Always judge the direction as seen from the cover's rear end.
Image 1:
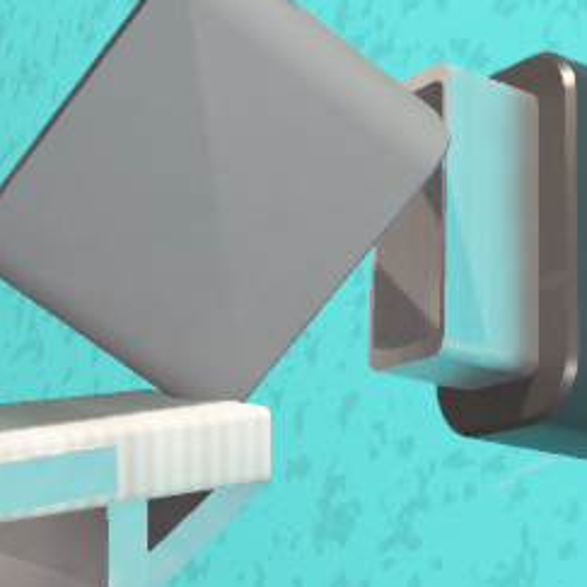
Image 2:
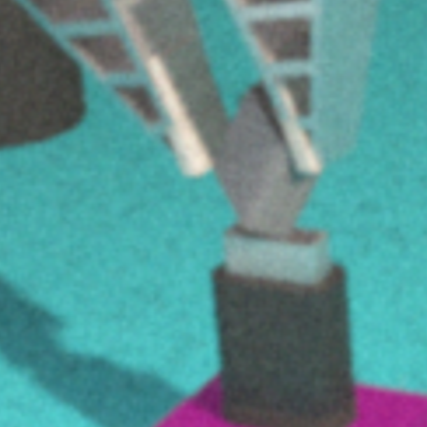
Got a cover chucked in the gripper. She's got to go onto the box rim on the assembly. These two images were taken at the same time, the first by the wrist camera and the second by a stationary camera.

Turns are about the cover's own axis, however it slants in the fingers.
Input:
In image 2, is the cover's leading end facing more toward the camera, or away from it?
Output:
away

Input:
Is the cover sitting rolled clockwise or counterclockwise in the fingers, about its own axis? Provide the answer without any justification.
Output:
clockwise

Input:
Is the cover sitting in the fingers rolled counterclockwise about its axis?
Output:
no
